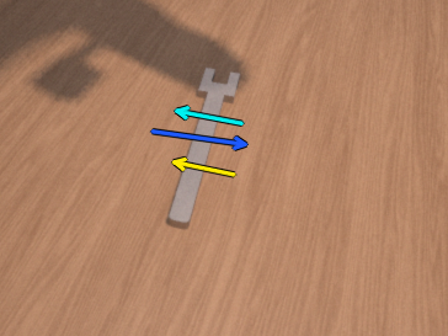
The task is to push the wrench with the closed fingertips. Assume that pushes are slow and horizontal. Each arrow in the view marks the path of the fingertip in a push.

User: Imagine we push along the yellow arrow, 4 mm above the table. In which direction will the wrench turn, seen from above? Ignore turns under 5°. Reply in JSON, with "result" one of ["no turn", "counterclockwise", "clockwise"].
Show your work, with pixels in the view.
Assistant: The push goes from [233, 174] to [174, 162].
In the view, it goes mostly left.
The center of mass is at [205, 132].
The push's line passes below the center of mass.
Pushing left, below the center of mass, turns it clockwise.
Answer: {"result": "clockwise"}
